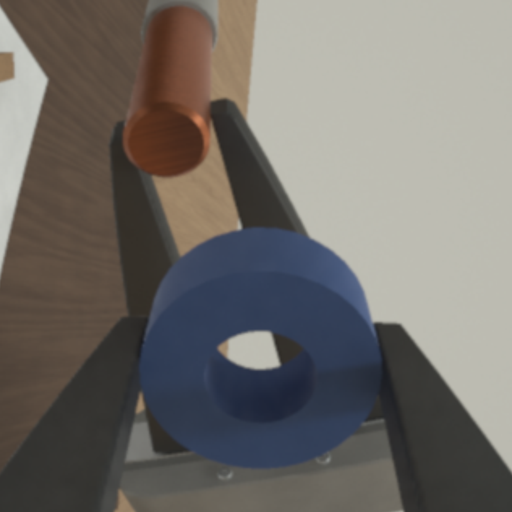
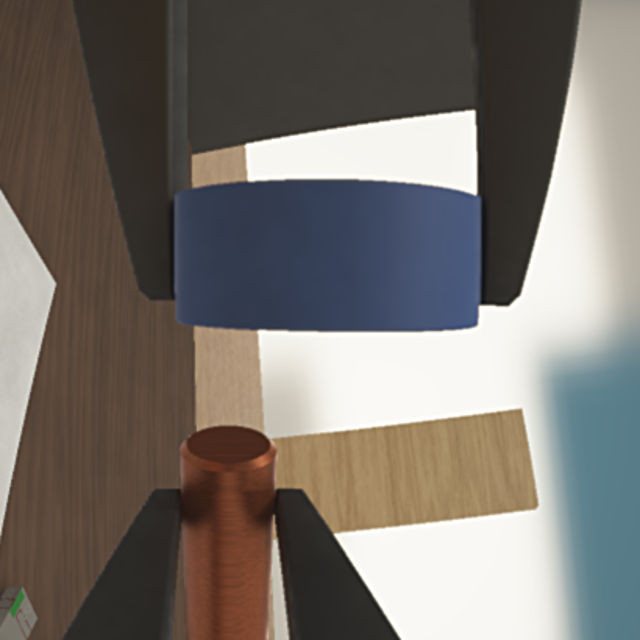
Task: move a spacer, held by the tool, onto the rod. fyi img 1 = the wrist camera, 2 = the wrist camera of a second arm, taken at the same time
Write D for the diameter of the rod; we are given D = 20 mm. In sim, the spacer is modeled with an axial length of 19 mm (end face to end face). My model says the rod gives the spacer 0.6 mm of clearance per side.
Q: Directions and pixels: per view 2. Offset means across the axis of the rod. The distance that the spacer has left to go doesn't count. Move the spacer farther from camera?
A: Yes
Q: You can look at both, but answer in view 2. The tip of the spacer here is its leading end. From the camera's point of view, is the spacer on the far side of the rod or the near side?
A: The near side
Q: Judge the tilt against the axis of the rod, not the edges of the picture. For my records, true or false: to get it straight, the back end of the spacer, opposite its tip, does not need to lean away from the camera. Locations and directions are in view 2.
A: True
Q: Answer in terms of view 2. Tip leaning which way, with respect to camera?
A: Toward the camera.
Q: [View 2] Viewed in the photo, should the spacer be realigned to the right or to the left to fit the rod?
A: Left
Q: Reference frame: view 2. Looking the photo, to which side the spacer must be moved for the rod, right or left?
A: Left
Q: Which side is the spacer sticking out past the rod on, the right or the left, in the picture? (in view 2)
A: right
